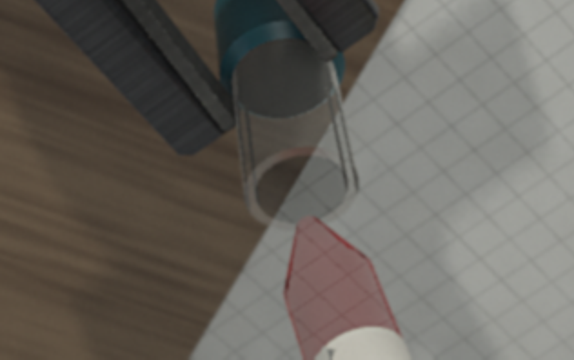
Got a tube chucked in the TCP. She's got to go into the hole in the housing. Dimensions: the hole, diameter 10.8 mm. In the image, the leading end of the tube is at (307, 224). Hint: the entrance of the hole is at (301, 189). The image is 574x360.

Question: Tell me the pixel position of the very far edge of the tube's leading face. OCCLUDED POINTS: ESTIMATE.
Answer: (308, 232)

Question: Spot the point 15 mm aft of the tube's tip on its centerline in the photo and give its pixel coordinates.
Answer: (345, 327)

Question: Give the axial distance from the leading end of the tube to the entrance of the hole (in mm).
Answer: 3.5 mm

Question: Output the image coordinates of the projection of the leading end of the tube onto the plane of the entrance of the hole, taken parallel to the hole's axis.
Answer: (303, 200)

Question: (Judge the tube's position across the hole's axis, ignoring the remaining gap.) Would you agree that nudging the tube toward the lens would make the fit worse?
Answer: No

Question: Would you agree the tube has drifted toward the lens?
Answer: No

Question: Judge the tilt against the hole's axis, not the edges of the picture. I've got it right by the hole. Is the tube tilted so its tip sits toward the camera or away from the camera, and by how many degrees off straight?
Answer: Tip away from the camera, 3°

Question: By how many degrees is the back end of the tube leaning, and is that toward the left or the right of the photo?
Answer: 8°, toward the right.
